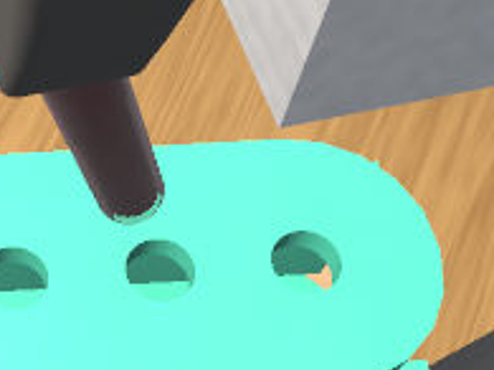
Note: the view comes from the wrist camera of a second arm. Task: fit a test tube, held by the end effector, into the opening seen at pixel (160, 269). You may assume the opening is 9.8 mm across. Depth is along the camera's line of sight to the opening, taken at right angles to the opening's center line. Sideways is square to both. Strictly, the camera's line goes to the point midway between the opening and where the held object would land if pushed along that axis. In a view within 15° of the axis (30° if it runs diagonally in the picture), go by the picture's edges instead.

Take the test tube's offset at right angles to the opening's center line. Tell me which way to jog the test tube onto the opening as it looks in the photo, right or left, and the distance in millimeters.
Right, 6.8 millimeters

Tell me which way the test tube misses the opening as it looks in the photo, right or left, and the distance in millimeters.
Left, 6.8 millimeters

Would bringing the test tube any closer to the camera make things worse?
No

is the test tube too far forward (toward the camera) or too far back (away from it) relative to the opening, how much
too far back, 2.3 mm

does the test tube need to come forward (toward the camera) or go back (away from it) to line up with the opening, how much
forward, 2.3 mm

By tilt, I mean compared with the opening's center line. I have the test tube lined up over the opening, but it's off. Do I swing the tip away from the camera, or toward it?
Toward the camera.

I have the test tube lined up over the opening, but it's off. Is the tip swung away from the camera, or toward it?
Away from the camera.

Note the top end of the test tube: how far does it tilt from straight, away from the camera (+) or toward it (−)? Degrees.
-15°

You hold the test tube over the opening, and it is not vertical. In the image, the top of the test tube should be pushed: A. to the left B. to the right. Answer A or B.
B
